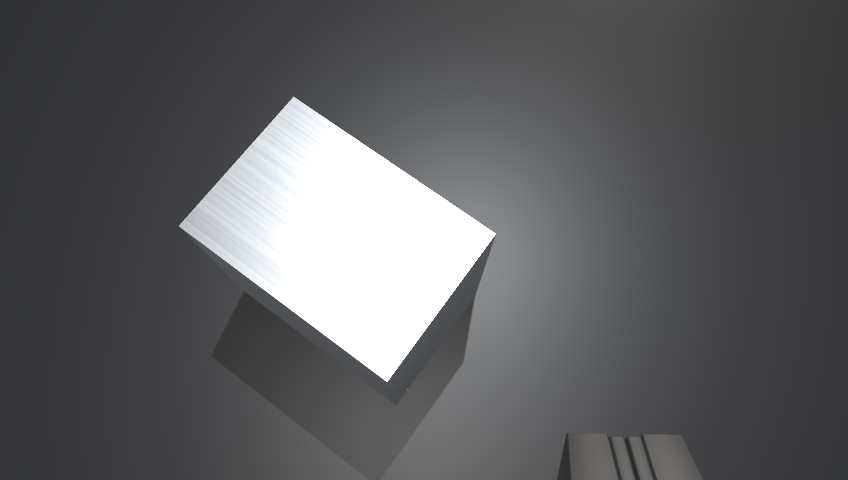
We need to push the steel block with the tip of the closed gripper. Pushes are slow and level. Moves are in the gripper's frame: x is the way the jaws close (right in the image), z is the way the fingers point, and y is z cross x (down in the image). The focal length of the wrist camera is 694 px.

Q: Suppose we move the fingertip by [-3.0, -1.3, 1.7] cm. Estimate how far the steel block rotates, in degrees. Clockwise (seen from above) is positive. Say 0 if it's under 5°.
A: 0
